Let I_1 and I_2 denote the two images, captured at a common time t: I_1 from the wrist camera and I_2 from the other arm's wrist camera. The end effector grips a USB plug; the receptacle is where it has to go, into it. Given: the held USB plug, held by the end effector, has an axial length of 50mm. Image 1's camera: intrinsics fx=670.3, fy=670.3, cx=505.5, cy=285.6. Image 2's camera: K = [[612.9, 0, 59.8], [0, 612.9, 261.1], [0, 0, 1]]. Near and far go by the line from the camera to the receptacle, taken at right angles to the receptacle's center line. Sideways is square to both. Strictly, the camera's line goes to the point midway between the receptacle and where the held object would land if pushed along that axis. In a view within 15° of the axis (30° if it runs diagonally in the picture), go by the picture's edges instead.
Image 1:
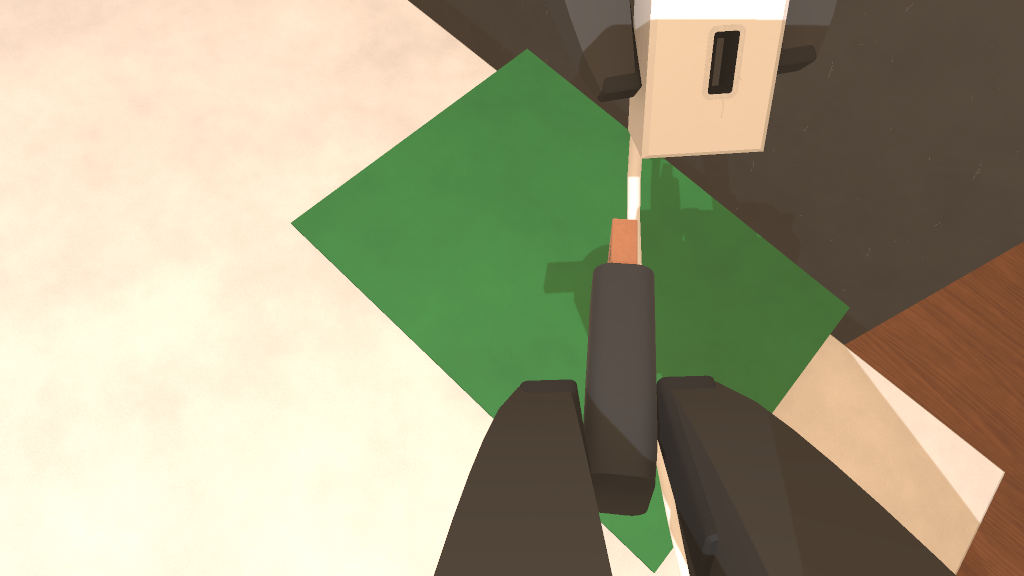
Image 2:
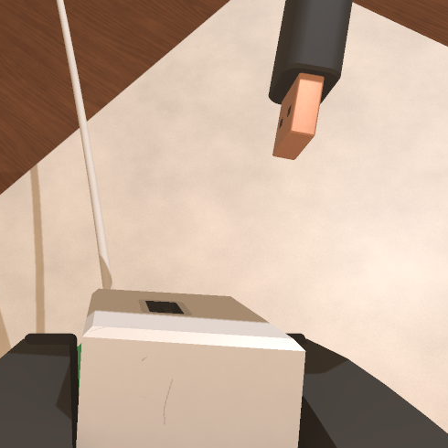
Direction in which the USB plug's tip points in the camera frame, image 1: [0.12, -0.77, 0.62]
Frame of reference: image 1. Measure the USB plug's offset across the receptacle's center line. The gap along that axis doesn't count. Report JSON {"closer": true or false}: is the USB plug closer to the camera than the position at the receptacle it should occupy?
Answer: {"closer": false}
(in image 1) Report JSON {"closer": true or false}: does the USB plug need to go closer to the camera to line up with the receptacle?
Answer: {"closer": true}
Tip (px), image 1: x=622, y=240
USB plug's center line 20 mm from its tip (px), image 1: x=620, y=326
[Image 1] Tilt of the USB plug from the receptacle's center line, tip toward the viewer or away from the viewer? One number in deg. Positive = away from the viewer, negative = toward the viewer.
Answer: -9
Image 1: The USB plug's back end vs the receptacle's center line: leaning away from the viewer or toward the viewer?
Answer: Away
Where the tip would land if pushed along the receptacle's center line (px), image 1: x=600, y=176
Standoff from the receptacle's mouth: 28 mm
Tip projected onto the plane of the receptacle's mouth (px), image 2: x=280, y=296
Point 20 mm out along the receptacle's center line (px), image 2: x=171, y=179
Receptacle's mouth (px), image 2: x=163, y=307
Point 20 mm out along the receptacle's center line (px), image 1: x=755, y=95
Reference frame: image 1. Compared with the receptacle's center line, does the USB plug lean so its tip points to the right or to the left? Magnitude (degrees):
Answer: 16 deg right
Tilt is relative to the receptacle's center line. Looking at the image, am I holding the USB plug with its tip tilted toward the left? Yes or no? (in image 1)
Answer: No
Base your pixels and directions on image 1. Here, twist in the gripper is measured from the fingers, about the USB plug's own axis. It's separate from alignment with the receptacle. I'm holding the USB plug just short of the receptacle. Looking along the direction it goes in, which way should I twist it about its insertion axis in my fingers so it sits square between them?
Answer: Clockwise
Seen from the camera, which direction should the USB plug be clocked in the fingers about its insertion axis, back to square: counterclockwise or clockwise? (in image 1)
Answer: clockwise
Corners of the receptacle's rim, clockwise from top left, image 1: x=714, y=31, x=740, y=30, x=731, y=93, x=707, y=94
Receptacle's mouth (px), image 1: x=723, y=63
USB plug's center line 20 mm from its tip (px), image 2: x=308, y=52
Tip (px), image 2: x=292, y=146
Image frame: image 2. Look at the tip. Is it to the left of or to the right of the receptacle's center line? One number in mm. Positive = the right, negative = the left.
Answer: 19
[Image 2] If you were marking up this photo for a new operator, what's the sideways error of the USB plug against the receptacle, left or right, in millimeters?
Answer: Right, 19 mm
